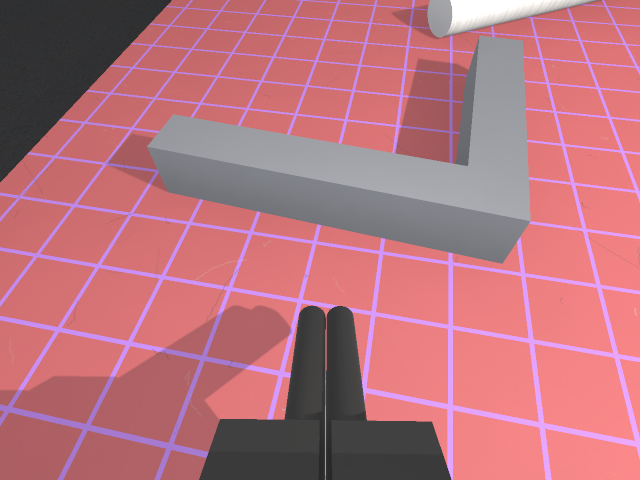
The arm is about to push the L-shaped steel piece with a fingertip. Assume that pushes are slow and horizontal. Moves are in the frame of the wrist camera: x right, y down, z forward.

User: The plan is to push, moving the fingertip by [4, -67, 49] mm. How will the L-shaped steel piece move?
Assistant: It slides, and turns clockwise by about 15° (seen from above).
